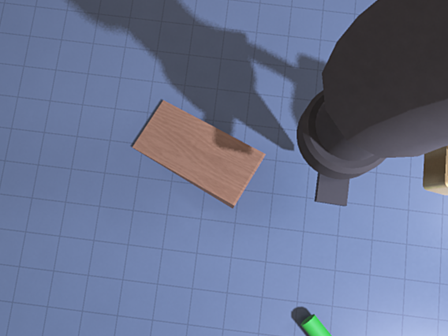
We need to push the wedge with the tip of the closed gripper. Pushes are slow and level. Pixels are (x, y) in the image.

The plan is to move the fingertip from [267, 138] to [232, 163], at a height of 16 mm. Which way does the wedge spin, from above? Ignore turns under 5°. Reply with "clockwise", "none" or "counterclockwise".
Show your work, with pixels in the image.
In the image, it goes mostly left.
The center of mass is at [210, 159].
The push's line passes below the center of mass.
Pushing left, below the center of mass, turns it clockwise.
Answer: clockwise
